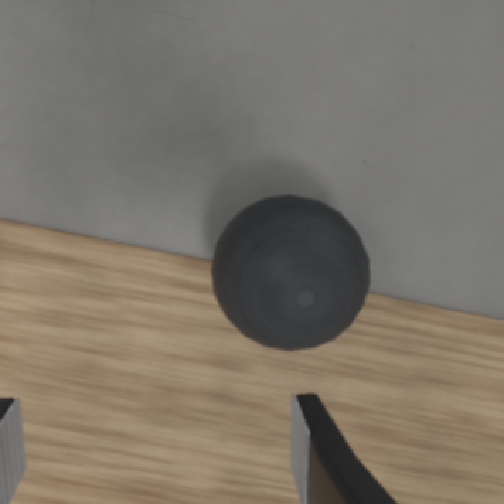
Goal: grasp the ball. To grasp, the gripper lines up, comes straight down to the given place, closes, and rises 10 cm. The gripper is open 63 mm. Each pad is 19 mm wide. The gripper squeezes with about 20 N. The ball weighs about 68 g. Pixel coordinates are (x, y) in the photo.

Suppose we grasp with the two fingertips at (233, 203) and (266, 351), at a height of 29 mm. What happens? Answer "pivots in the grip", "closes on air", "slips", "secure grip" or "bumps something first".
secure grip
